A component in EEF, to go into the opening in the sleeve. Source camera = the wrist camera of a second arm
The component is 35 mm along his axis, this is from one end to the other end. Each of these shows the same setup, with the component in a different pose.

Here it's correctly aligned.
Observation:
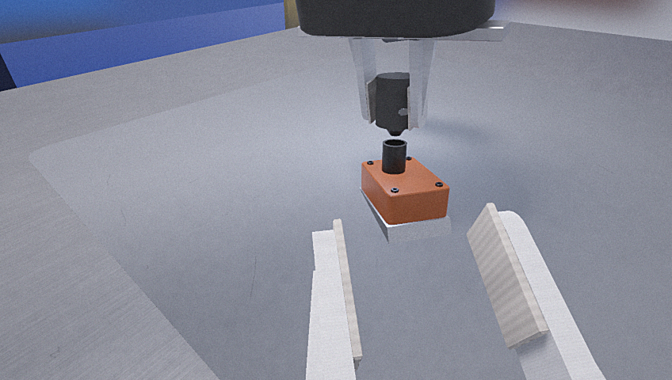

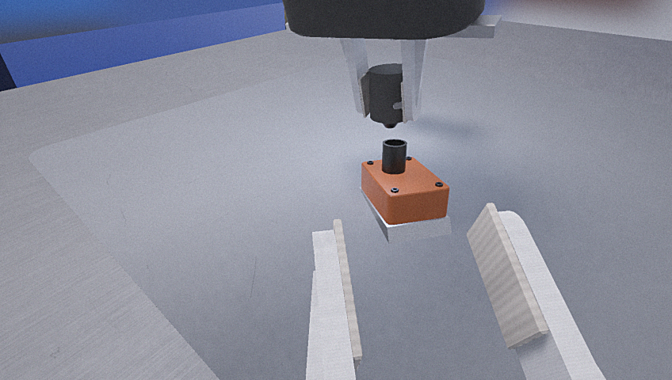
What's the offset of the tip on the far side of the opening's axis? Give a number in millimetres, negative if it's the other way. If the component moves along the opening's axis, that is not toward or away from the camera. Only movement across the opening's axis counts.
4
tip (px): [390, 126]
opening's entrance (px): [394, 142]
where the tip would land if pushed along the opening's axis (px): [389, 140]
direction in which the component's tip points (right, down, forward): [0.07, 0.85, 0.52]

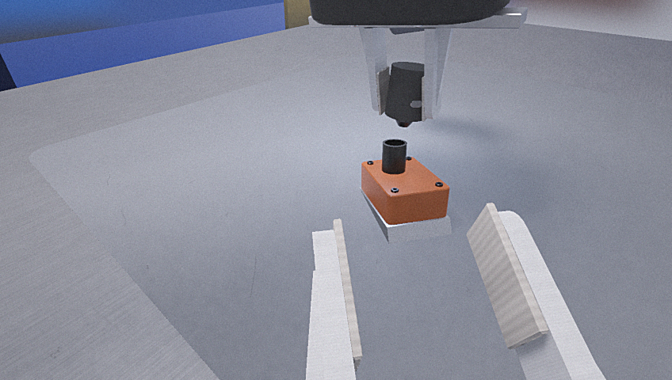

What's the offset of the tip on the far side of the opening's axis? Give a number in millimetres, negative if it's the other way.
3
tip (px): [403, 125]
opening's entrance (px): [394, 142]
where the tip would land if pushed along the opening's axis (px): [402, 141]
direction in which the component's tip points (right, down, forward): [-0.07, 0.87, 0.50]

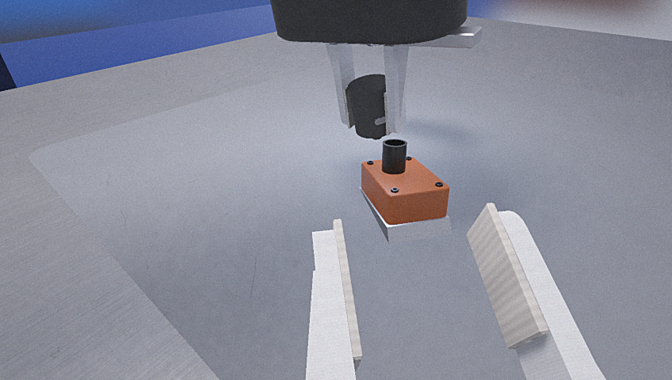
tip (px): [377, 137]
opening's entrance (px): [394, 142]
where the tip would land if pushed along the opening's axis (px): [376, 142]
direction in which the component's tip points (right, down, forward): [0.20, 0.76, 0.62]
